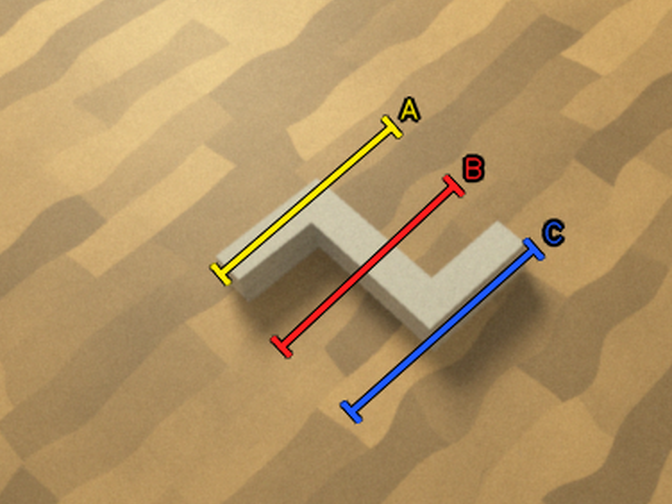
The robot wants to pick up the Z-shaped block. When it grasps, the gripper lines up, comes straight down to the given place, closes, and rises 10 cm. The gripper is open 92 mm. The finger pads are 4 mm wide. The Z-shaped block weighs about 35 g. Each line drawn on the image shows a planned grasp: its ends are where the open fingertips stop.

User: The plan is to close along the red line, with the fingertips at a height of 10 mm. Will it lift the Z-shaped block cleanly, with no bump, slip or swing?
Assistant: Yes.
